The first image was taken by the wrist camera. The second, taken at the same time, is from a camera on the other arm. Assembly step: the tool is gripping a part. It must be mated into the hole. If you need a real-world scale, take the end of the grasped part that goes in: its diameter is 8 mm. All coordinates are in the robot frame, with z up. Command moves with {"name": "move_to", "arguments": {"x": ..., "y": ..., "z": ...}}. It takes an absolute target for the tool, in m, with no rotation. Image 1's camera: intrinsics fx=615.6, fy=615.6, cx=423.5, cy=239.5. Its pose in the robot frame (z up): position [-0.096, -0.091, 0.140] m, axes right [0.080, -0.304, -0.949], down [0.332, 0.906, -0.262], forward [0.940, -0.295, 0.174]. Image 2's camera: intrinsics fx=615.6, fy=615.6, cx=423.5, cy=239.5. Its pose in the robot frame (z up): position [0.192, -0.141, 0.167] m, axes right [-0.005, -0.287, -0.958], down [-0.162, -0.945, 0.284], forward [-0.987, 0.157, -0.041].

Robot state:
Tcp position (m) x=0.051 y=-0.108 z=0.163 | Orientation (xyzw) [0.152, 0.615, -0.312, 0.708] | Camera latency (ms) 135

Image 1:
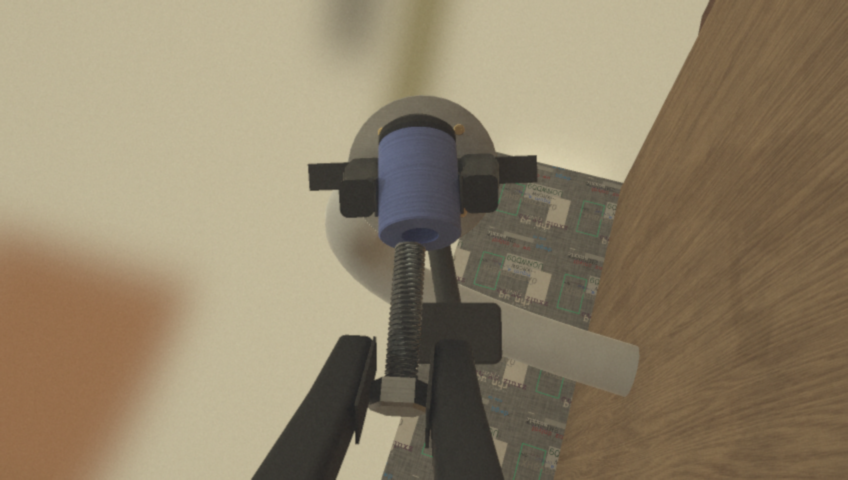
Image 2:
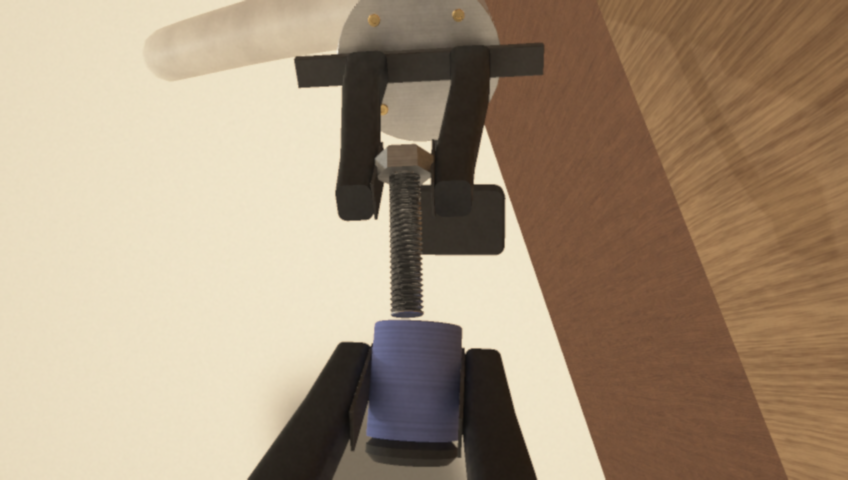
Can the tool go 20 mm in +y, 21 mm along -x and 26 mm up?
{"name": "move_to", "arguments": {"x": 0.030, "y": -0.088, "z": 0.189}}
